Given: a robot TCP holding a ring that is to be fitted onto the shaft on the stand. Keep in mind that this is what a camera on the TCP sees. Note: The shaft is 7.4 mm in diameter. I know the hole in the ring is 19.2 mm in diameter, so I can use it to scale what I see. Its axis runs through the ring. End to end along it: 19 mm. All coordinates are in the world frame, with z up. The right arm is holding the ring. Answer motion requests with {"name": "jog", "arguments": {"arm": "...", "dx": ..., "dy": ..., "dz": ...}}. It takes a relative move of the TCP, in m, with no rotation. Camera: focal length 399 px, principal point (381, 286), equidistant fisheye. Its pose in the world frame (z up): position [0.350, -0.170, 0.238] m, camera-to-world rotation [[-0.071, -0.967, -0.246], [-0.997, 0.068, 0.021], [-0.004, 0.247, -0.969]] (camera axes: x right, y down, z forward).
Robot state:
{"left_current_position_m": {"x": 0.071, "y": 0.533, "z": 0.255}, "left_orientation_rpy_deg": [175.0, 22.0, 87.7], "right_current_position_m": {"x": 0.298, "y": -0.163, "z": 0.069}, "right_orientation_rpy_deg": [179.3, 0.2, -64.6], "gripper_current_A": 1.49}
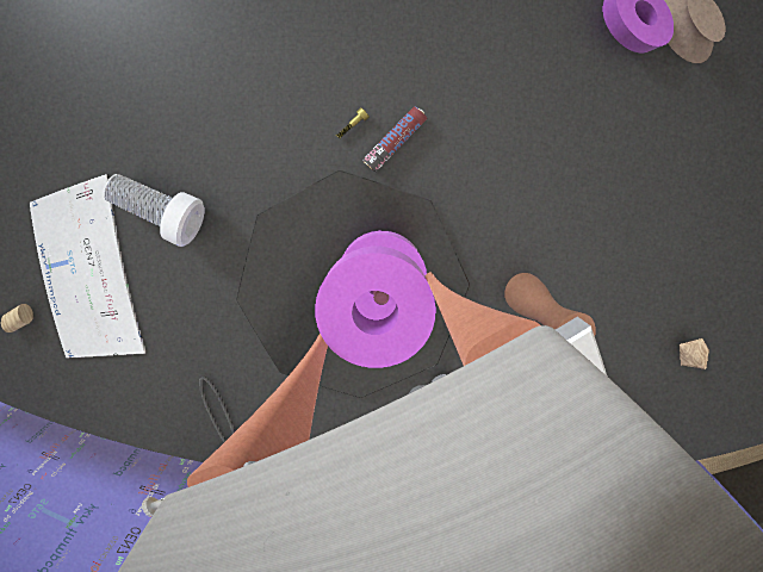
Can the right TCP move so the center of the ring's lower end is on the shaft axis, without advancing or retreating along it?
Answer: {"name": "jog", "arguments": {"arm": "right", "dx": 0.000, "dy": -0.002, "dz": 0.000}}
